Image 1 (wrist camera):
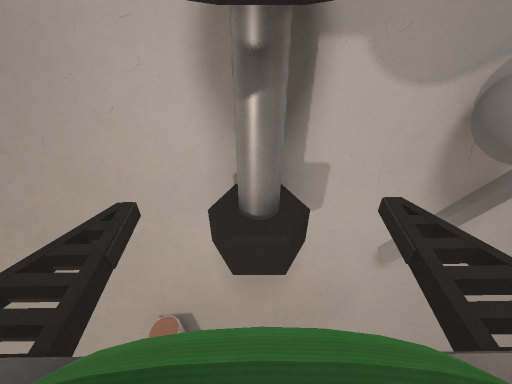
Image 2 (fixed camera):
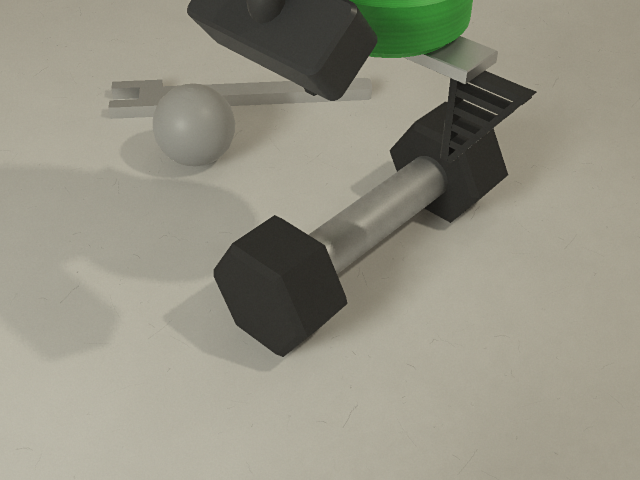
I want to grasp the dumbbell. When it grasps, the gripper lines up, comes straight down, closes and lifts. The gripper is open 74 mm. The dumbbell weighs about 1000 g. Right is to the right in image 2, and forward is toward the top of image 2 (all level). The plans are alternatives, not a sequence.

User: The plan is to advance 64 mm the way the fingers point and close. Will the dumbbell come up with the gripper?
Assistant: Yes

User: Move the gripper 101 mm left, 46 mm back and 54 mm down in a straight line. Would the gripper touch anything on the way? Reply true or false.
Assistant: true

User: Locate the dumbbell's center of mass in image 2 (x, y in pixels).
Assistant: (370, 219)

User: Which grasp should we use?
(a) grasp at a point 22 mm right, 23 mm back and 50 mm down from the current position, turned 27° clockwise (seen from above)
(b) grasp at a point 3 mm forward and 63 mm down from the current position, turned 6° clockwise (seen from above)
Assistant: (b)
